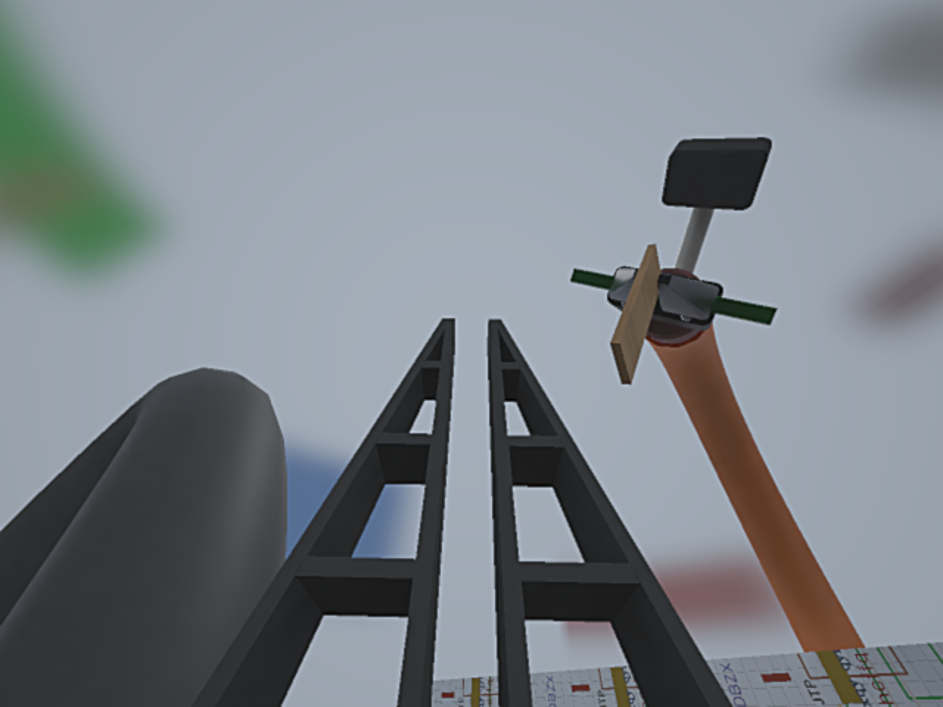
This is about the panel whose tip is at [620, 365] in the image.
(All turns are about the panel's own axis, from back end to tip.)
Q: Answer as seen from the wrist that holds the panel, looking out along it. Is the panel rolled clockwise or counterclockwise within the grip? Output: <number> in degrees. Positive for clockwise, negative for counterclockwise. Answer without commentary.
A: 19
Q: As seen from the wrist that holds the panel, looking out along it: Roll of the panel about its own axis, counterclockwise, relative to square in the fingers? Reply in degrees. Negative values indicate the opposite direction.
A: -19
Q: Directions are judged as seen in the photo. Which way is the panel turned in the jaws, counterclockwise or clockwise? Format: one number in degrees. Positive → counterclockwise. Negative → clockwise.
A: 19
